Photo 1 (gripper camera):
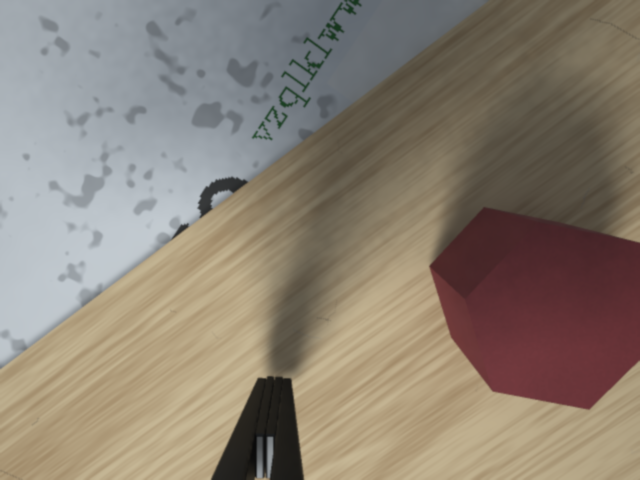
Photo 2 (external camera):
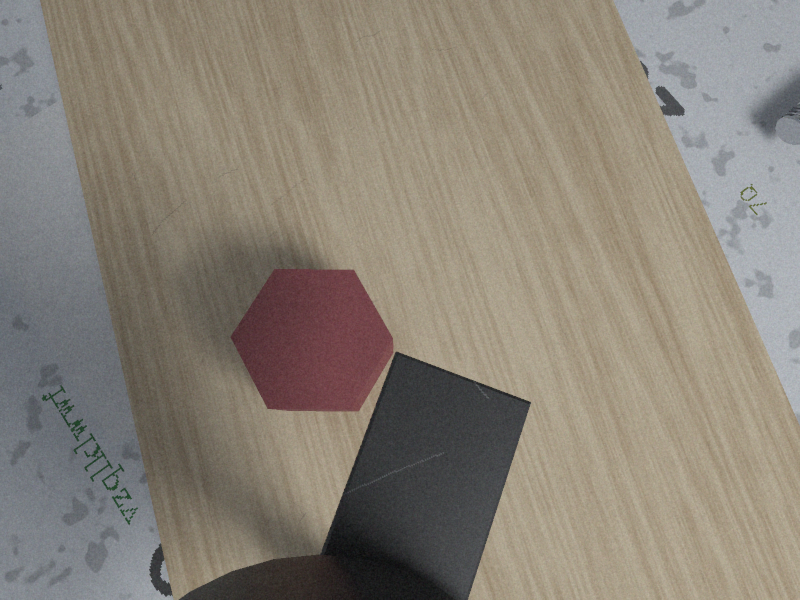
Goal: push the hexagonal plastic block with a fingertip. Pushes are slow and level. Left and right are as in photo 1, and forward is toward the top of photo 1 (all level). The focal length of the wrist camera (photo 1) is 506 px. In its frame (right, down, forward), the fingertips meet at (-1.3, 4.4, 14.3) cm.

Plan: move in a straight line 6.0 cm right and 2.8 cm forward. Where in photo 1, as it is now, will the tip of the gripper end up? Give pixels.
(490, 298)

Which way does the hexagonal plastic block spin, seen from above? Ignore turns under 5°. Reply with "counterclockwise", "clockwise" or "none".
none

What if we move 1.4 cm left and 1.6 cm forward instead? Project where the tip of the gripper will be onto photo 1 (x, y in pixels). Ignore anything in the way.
(224, 338)
